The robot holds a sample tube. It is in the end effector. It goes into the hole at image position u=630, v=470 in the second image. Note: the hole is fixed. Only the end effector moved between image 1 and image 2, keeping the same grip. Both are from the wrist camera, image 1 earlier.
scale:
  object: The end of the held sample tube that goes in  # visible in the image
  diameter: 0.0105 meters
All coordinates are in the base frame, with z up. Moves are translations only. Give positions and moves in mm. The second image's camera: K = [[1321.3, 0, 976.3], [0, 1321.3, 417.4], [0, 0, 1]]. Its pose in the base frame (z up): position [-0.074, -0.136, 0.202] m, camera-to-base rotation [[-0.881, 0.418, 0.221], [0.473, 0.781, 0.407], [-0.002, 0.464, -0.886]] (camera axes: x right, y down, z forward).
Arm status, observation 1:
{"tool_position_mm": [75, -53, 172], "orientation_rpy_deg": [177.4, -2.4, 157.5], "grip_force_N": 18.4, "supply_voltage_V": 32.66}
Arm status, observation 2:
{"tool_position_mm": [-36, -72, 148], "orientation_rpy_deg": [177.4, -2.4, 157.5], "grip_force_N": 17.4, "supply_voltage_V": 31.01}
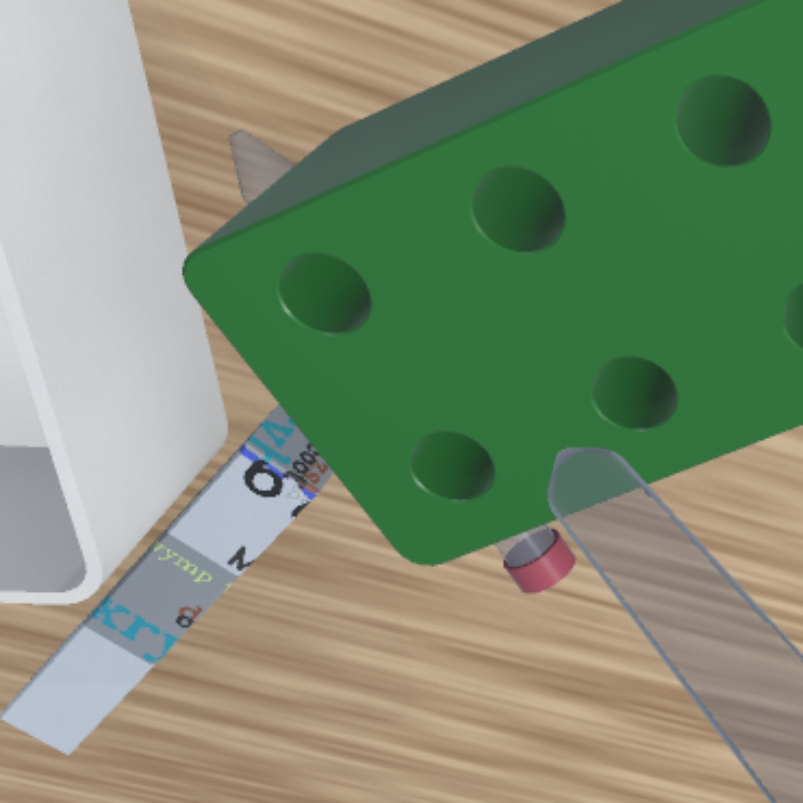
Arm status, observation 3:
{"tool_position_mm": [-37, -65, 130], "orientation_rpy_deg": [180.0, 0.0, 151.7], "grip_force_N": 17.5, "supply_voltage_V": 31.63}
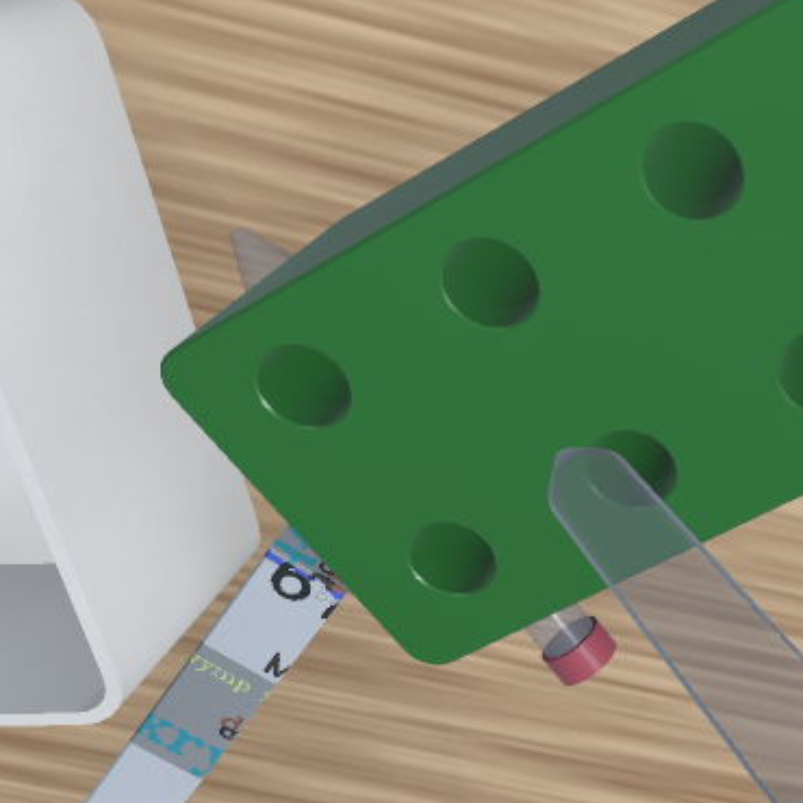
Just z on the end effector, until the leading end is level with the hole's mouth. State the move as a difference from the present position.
[0, 0, -16]

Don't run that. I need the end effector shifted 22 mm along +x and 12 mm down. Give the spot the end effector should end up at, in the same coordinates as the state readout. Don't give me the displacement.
[-15, -65, 118]

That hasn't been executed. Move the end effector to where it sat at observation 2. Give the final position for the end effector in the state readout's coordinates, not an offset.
[-36, -72, 148]
